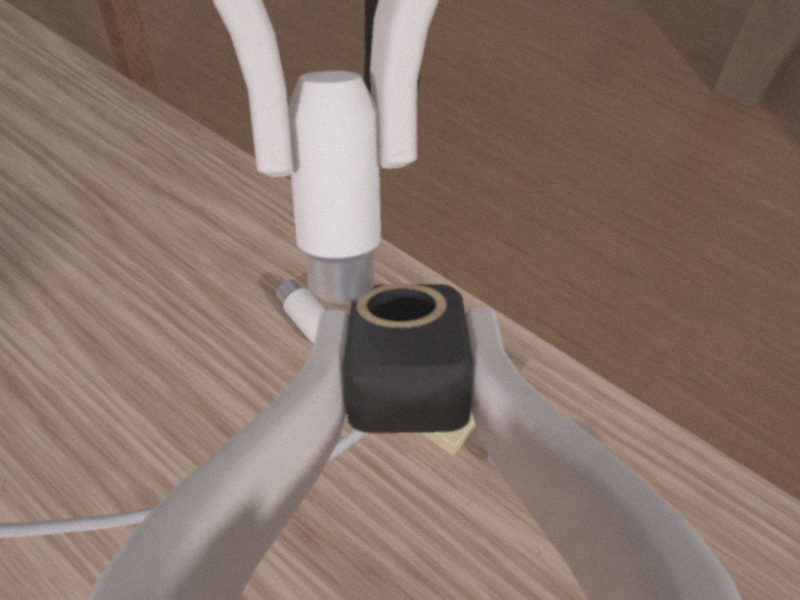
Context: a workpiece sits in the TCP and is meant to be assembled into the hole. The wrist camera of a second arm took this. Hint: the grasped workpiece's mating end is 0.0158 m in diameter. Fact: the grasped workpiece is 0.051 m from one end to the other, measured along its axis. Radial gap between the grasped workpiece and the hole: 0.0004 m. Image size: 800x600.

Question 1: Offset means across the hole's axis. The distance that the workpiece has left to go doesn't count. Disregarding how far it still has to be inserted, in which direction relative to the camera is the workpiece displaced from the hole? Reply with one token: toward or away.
away
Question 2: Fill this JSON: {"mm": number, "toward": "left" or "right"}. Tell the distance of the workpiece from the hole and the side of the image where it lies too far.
{"mm": 14.1, "toward": "left"}
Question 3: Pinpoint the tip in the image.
(341, 292)
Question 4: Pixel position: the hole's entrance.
(401, 304)
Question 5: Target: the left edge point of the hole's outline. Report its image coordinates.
(366, 305)
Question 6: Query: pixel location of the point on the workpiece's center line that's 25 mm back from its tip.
(336, 194)
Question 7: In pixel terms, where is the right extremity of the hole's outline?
(436, 302)
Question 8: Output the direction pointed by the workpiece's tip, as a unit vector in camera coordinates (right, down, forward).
[0.01, 0.88, 0.48]
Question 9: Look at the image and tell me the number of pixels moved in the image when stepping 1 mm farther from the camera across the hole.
2.1
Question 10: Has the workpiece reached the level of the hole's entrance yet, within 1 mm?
yes
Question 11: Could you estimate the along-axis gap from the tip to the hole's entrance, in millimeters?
0.2
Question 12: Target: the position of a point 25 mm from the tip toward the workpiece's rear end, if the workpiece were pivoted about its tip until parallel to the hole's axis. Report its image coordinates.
(335, 194)
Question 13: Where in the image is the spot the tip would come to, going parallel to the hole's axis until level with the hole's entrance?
(341, 293)
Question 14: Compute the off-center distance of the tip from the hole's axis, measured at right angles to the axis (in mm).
15.6
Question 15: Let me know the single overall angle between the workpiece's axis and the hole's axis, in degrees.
1
